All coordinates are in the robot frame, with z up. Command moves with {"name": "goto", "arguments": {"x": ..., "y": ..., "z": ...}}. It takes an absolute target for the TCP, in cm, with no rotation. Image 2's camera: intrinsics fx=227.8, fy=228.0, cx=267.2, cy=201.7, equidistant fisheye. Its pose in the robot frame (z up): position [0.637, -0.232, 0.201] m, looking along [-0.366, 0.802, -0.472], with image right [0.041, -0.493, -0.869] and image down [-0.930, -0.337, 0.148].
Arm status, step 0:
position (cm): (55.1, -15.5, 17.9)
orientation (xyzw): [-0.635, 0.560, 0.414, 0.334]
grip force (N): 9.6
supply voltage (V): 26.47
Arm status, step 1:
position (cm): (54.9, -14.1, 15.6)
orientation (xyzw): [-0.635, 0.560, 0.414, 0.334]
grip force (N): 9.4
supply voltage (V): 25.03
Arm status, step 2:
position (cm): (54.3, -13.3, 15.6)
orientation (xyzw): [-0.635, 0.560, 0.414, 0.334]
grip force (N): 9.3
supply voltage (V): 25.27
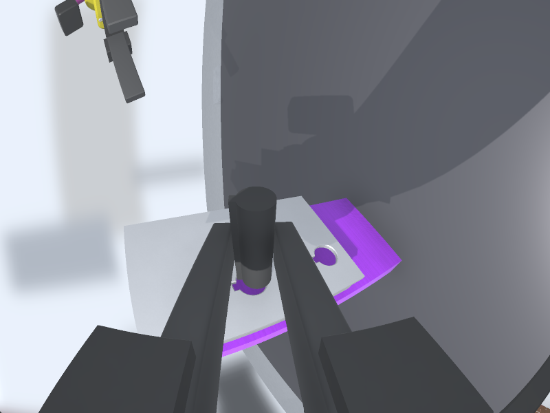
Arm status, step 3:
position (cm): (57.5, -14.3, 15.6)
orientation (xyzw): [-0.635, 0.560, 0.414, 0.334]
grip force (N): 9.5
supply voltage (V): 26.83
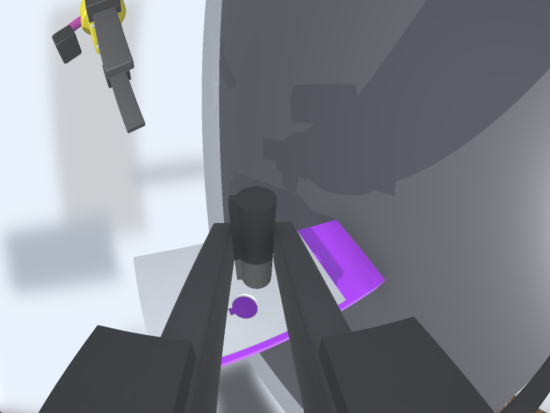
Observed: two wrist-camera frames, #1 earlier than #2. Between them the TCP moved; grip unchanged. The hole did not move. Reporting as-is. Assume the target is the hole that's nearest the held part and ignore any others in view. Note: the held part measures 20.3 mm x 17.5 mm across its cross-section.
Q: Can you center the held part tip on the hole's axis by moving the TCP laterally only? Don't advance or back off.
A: {"name": "goto", "arguments": {"x": 57.4, "y": -14.6, "z": 16.0}}

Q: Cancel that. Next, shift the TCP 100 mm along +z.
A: {"name": "goto", "arguments": {"x": 57.5, "y": -14.3, "z": 25.6}}
